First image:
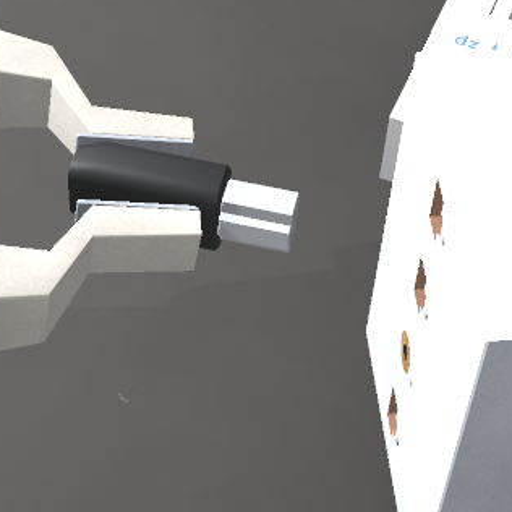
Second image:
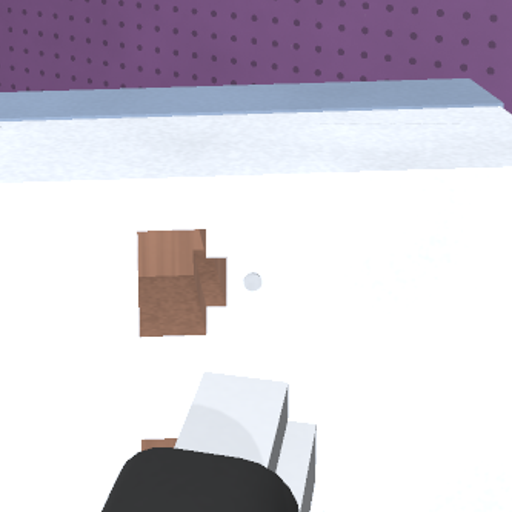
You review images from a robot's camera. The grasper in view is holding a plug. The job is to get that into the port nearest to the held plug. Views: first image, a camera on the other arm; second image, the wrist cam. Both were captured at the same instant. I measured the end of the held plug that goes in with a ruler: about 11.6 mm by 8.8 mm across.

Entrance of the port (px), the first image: (436, 209)
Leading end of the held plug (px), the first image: (294, 223)
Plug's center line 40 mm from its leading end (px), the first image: (109, 185)
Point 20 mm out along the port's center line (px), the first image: (342, 212)
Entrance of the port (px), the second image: (172, 283)
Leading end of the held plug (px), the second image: (246, 440)
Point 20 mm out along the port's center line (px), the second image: (189, 382)
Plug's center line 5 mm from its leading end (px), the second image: (235, 479)
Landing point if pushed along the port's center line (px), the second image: (205, 273)
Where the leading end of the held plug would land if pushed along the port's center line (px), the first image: (439, 218)
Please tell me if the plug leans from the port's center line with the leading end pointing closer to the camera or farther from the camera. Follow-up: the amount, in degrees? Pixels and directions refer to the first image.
Closer, 12 deg
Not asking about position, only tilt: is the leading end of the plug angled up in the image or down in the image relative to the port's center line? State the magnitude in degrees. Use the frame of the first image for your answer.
Down, 13 deg
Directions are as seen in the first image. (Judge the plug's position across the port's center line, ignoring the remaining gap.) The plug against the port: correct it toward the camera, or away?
away
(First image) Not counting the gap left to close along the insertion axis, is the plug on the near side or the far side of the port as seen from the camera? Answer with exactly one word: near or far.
near
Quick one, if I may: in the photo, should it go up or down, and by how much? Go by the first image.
Up, 2.0 mm
